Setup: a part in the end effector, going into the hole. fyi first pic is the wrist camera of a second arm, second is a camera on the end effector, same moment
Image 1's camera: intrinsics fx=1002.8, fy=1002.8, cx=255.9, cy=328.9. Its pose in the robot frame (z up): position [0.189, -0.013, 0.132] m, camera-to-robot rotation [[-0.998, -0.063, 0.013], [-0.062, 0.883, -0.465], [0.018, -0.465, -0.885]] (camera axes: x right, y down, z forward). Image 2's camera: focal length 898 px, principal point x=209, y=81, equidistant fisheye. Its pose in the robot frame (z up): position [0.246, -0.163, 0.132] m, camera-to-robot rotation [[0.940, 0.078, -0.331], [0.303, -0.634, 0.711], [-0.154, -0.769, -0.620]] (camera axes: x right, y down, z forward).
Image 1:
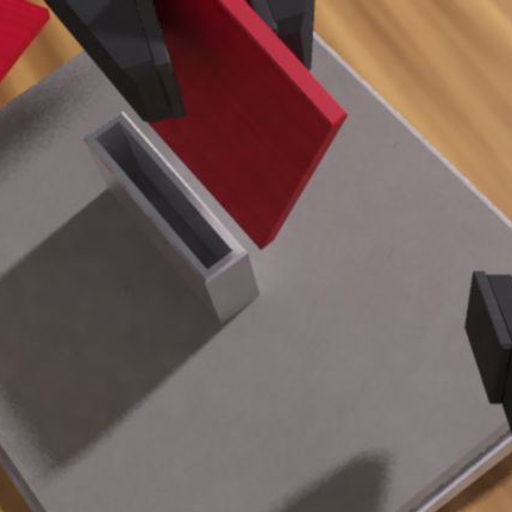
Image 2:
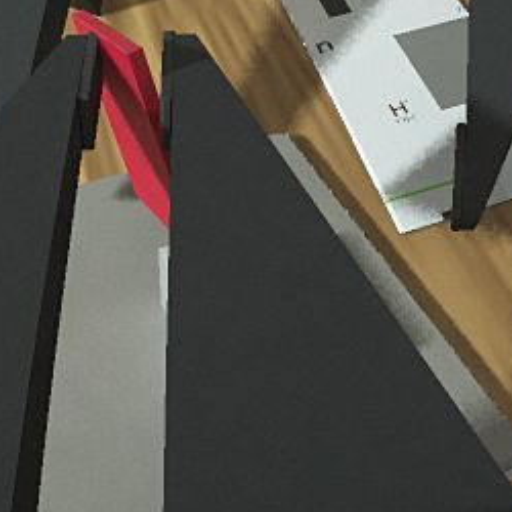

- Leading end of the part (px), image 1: x=200, y=171
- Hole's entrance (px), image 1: x=161, y=192
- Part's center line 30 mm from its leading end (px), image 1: x=247, y=33
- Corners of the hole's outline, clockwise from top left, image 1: x=95, y=138, x=119, y=121, x=232, y=250, x=207, y=269
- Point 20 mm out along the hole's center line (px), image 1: x=125, y=105
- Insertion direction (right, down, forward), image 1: [0.12, 0.37, 0.92]
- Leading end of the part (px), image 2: x=172, y=223
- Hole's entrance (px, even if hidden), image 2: x=212, y=303
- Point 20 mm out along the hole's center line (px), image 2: x=212, y=207
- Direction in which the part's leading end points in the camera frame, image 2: [0.27, 0.88, 0.40]
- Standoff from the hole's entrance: 11.3 mm
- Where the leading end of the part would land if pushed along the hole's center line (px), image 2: x=173, y=275
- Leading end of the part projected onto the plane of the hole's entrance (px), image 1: x=215, y=216
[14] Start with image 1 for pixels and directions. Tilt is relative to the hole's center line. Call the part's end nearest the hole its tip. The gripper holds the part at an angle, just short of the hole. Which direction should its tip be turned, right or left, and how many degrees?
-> Right, 15 degrees
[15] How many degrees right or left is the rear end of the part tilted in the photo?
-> 15° right.
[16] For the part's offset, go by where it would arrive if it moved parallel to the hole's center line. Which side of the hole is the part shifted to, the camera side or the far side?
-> The camera side, 6.1 mm.
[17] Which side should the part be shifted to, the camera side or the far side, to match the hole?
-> The far side, 6.1 mm.
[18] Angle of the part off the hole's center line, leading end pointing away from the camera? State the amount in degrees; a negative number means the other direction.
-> 12
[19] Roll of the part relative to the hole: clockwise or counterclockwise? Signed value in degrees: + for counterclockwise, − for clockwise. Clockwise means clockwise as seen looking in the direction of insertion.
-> 5
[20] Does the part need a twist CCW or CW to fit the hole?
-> It needs a 5° twist CW.
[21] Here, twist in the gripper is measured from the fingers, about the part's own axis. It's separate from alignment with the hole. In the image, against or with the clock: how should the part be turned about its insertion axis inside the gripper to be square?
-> with the clock
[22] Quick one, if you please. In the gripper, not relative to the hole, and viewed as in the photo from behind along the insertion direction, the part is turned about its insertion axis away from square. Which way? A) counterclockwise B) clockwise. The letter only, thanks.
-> A
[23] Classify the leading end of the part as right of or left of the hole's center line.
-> Right
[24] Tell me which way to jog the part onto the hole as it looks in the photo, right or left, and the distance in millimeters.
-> Left, 5.5 millimeters
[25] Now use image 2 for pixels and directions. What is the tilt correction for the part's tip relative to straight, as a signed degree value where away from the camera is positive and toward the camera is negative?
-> +11°
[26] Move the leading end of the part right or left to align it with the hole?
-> Right
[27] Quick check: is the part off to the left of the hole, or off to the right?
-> It's off to the left.
